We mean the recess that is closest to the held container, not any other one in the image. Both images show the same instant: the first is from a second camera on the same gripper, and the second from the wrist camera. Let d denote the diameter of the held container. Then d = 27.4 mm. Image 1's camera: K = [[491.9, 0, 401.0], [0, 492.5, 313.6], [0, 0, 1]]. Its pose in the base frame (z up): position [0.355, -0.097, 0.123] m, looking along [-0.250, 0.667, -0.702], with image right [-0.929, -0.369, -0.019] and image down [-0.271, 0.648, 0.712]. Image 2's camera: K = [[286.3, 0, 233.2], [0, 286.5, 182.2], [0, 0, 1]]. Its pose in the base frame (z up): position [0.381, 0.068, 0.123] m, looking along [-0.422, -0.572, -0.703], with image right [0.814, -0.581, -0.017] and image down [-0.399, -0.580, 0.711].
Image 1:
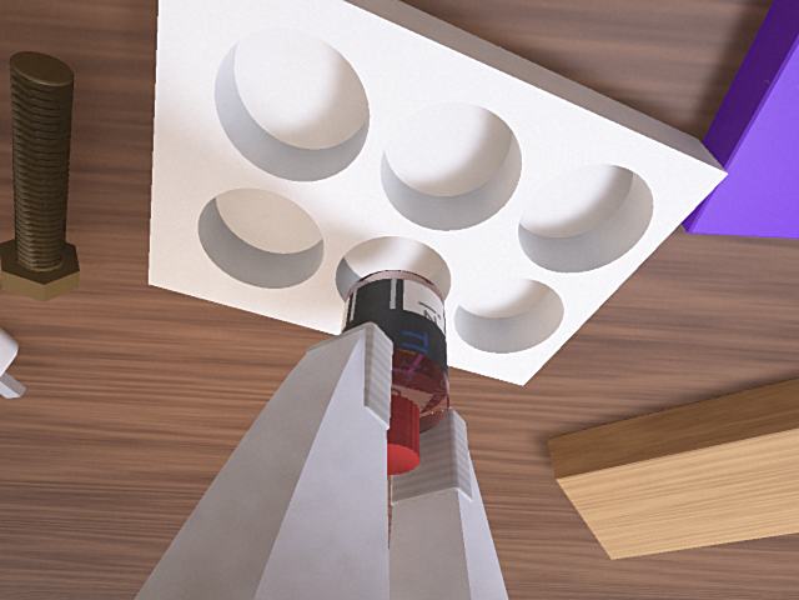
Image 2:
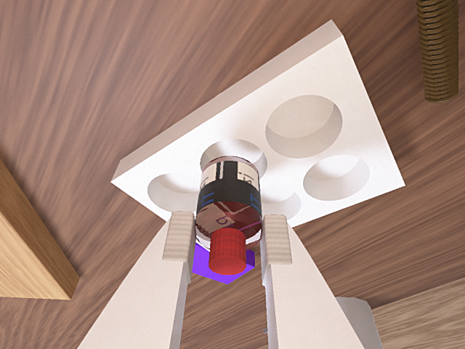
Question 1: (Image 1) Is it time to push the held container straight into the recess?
Yes. It's lined up and straight, so guide it straight in.
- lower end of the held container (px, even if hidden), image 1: (395, 302)
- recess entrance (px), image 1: (393, 283)
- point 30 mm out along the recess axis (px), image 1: (389, 365)
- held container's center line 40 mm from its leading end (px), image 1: (389, 428)
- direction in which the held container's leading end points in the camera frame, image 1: [0.02, -0.71, 0.70]
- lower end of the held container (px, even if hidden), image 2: (230, 175)
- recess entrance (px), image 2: (233, 165)
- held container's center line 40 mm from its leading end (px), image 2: (227, 247)
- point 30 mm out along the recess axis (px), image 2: (232, 213)
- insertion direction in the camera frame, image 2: [0.02, -0.71, 0.70]
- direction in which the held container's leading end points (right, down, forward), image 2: [0.02, -0.71, 0.71]
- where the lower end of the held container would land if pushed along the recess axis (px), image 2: (230, 165)
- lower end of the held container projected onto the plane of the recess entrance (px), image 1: (395, 286)
